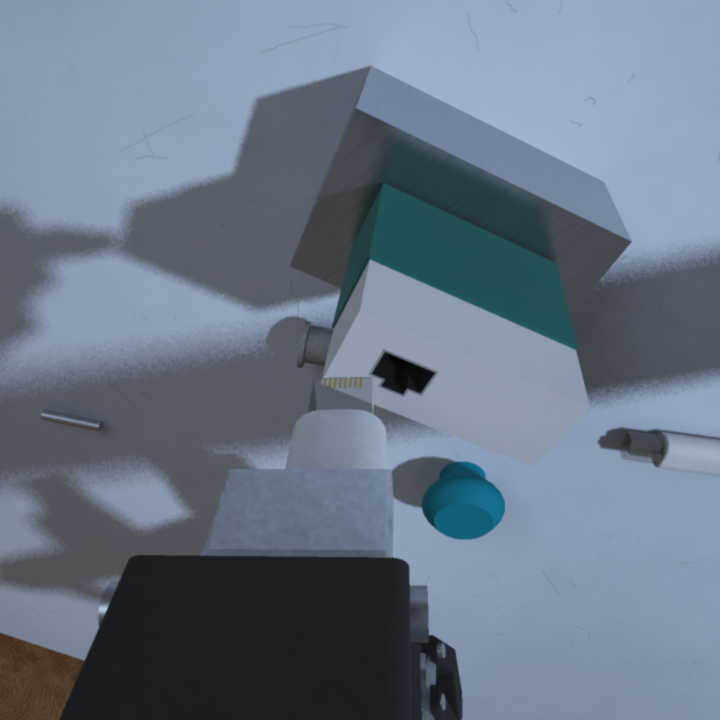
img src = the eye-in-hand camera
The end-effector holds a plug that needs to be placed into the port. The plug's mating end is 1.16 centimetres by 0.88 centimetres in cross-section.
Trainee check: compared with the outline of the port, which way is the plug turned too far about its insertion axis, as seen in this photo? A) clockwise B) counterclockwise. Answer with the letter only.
B

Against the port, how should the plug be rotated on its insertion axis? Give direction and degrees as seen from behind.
Clockwise 27°

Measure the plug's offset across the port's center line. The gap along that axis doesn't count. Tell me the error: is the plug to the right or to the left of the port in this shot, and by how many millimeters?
To the left, 11.7 millimeters

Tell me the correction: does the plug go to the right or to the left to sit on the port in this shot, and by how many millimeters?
To the right, 11.7 millimeters

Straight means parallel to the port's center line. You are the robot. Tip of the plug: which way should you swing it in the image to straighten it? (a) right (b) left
a

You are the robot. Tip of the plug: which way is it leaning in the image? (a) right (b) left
b

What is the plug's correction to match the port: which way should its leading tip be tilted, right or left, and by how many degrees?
Right, 4 degrees

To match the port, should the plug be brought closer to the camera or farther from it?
Farther

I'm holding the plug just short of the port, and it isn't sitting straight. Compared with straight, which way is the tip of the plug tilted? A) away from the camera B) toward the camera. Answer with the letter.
A

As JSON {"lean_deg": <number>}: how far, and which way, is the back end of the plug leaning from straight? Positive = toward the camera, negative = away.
{"lean_deg": 10}

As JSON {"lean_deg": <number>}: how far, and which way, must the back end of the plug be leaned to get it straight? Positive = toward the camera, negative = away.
{"lean_deg": -10}
